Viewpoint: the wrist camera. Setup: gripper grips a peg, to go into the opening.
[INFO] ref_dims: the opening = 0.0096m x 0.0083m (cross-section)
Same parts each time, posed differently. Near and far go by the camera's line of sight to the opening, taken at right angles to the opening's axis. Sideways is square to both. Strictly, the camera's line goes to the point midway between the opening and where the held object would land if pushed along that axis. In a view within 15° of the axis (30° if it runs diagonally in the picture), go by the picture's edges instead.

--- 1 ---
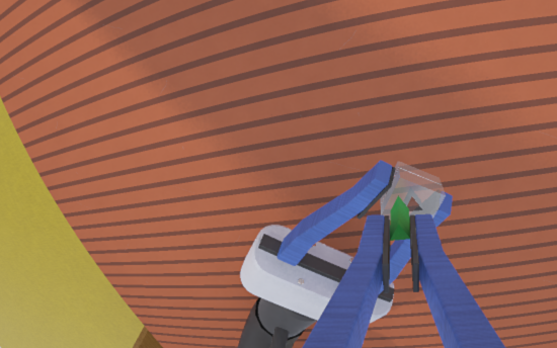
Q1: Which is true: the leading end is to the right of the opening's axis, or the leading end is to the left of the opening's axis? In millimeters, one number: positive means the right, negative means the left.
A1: -6.5
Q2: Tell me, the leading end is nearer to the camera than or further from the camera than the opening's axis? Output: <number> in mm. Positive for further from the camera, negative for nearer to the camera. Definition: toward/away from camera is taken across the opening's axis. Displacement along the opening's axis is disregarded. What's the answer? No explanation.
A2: -4.2
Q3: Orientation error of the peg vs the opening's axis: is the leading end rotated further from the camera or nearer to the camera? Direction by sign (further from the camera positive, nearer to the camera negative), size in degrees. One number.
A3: 1.4
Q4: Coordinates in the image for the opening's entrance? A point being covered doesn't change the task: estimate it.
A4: [412, 206]
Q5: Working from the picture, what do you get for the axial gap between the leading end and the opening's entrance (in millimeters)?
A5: 5.0 mm

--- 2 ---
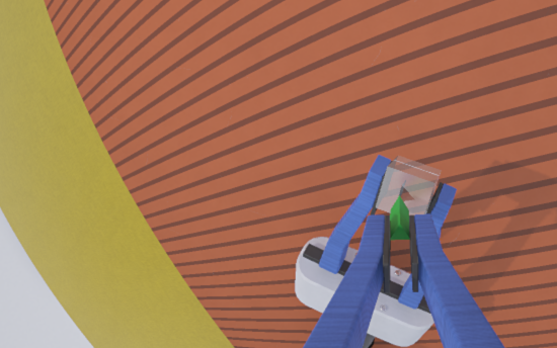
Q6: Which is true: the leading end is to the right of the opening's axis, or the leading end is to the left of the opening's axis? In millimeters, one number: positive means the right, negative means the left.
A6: -0.7
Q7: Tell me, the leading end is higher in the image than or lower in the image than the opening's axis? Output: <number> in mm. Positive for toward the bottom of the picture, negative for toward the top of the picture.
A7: 2.1
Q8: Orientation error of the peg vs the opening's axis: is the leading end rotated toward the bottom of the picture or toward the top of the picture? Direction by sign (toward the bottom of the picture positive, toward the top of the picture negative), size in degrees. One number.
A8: -4.6
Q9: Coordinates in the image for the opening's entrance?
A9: [404, 195]
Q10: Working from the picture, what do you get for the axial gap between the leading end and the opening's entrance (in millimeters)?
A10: 7.7 mm

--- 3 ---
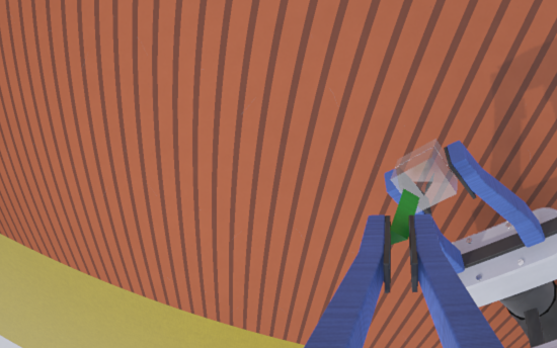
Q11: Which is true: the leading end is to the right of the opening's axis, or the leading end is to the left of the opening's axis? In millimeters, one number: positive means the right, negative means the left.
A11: -5.7
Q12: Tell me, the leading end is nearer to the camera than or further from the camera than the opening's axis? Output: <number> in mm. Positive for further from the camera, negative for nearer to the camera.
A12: -0.5
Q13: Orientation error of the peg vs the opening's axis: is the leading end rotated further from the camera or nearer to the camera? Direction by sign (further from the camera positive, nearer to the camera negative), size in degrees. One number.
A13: -7.0
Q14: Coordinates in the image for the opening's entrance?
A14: [423, 186]
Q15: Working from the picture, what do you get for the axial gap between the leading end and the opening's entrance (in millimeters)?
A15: 12.9 mm

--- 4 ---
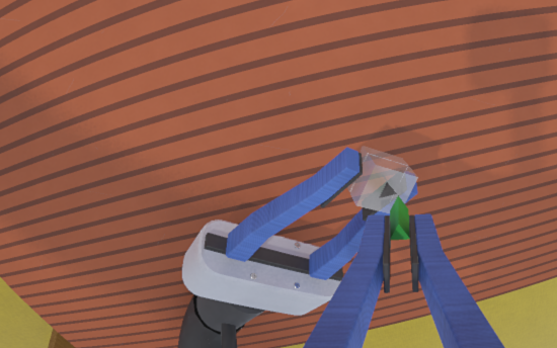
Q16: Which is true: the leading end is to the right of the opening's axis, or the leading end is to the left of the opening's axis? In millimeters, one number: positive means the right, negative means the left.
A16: 0.9
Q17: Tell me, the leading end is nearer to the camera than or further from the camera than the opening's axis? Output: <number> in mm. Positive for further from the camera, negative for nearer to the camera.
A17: 3.7
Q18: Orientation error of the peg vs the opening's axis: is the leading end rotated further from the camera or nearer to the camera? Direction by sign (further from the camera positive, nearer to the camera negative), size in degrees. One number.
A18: 16.4
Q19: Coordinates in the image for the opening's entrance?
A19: [387, 191]
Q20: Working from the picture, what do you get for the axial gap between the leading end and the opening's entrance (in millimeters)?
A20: 9.3 mm

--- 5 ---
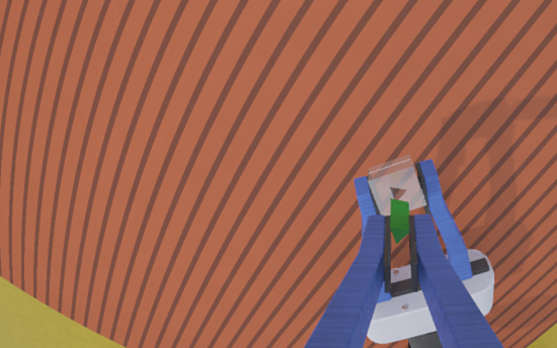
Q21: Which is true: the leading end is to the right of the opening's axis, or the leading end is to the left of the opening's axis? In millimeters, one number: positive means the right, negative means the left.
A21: -0.3
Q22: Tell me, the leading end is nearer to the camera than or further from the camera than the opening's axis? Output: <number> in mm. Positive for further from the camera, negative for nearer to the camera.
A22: -1.7
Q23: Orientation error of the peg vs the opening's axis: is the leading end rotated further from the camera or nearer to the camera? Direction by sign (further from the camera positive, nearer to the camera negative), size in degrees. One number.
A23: -2.7
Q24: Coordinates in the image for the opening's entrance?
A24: [397, 193]
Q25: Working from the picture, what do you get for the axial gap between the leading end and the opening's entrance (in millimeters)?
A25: 20.2 mm

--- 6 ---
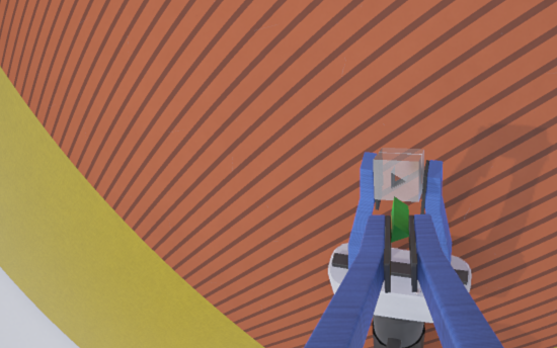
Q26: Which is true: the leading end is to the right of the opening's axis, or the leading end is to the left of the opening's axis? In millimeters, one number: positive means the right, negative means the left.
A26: 6.3
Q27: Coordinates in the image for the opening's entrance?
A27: [396, 180]
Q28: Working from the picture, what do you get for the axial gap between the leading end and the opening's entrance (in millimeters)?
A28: 27.2 mm

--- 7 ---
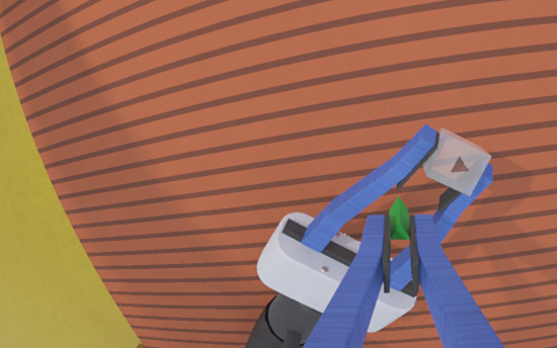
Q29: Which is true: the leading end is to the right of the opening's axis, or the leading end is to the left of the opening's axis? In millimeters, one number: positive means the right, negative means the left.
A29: -34.7
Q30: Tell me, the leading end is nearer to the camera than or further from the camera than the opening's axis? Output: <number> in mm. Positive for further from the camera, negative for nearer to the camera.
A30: 3.3
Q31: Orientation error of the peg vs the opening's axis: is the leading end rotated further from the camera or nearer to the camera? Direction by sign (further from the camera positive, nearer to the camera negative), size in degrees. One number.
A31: -3.6
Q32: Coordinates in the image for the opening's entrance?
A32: [459, 166]
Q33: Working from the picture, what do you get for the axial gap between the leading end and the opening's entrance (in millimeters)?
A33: 9.1 mm

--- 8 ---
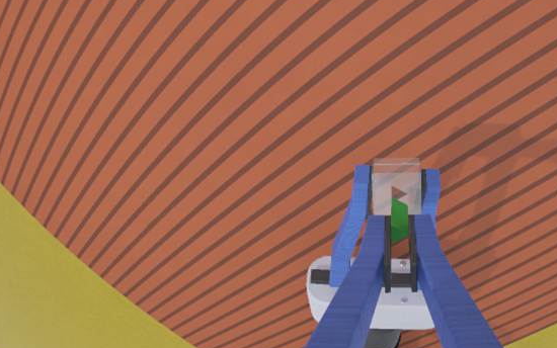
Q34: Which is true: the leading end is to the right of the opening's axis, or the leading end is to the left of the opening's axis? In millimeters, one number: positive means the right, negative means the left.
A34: 0.0
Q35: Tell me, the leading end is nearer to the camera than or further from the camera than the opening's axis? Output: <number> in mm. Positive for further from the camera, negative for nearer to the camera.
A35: 0.0
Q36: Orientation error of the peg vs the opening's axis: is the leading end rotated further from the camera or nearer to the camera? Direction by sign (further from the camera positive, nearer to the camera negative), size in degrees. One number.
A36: 0.0
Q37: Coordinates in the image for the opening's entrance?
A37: [396, 194]
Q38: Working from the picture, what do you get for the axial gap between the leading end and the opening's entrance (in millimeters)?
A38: 12.8 mm
